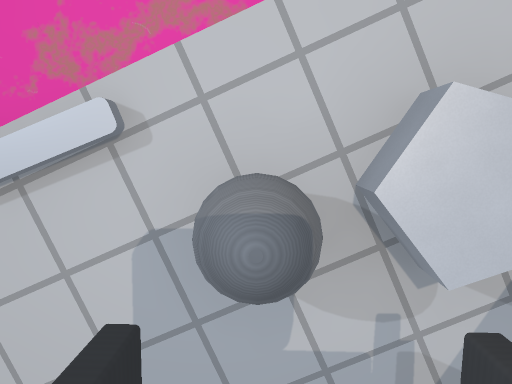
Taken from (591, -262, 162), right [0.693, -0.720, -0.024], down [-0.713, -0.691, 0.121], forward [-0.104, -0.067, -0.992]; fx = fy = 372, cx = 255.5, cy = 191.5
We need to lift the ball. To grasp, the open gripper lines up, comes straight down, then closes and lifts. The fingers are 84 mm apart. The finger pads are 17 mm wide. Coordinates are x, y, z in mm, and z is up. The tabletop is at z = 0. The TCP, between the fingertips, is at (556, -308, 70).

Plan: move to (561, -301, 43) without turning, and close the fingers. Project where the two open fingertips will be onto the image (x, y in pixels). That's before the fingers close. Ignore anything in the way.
(161, 292) and (414, 297)

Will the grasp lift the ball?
No.

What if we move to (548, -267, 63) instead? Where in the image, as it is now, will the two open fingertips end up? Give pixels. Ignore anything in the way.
(22, 269) and (325, 275)
